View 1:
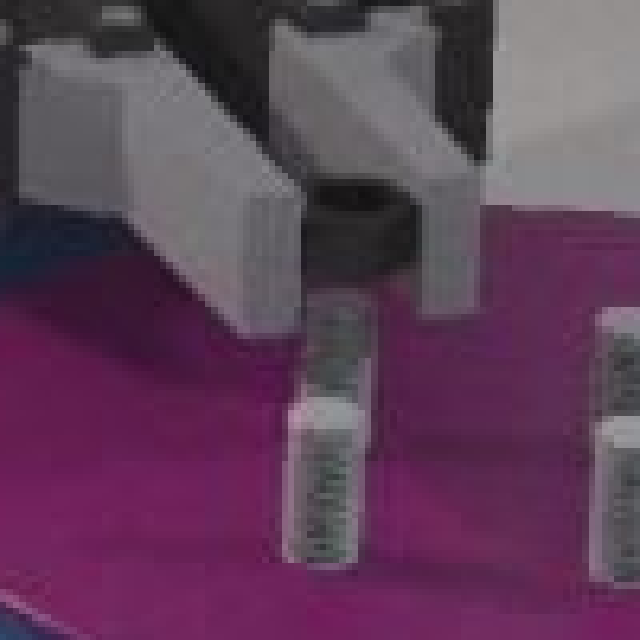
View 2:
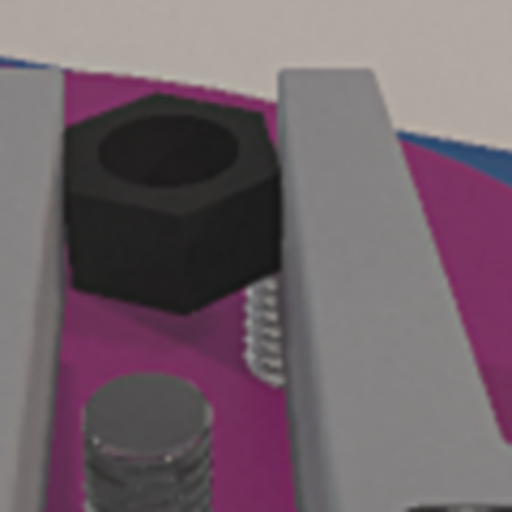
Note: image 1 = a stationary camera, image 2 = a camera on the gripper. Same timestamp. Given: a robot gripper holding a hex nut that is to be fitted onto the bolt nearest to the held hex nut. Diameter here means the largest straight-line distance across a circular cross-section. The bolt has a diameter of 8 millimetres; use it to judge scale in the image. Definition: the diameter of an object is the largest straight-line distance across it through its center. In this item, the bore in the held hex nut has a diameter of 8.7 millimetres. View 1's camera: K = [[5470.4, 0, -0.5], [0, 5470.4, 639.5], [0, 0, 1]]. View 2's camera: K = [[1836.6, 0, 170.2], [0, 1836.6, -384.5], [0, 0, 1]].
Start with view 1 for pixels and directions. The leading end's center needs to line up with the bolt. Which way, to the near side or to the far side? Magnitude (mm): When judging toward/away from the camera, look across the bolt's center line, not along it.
5.8 mm to the far side
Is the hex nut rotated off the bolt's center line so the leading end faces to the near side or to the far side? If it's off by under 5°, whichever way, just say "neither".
neither
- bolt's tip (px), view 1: [339, 302]
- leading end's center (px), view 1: [346, 259]
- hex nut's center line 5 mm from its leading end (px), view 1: [349, 214]
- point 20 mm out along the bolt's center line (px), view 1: [348, 123]
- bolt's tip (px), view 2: [146, 410]
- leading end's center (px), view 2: [171, 249]
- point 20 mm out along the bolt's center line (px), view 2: [141, 106]
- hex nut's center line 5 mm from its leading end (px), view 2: [169, 176]
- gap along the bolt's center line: 7.2 mm
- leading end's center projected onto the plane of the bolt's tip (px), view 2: [173, 352]
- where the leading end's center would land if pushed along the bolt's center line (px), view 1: [343, 324]
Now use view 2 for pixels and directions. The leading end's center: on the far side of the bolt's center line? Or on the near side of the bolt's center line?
far side
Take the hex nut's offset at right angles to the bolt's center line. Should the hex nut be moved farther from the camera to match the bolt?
No
